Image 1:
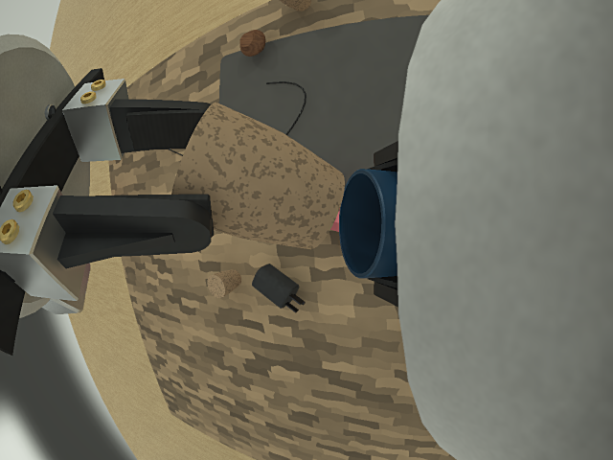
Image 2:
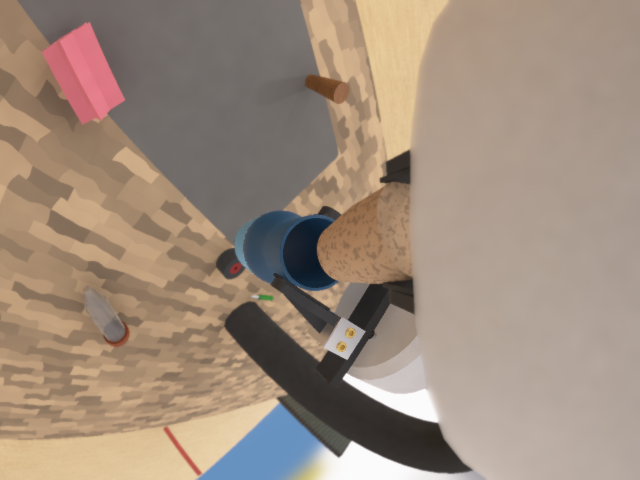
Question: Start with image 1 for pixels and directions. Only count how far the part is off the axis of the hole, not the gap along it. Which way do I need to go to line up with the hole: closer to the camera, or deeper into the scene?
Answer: Deeper into the scene.
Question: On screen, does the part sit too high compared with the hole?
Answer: Yes
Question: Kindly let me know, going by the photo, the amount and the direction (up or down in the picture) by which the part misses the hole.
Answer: Up, 4 mm
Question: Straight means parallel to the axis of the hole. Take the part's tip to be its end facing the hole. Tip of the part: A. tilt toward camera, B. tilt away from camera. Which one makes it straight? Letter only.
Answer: A
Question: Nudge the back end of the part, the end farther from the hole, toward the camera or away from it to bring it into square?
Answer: Away from it
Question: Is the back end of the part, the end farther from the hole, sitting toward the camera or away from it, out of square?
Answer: Toward the camera
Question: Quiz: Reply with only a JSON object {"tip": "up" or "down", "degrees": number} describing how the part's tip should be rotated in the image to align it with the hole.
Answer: {"tip": "up", "degrees": 20}
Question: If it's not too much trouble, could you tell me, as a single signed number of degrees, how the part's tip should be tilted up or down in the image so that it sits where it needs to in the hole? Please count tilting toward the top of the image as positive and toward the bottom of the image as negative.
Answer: +20°
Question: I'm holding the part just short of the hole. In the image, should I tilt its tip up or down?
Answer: Up
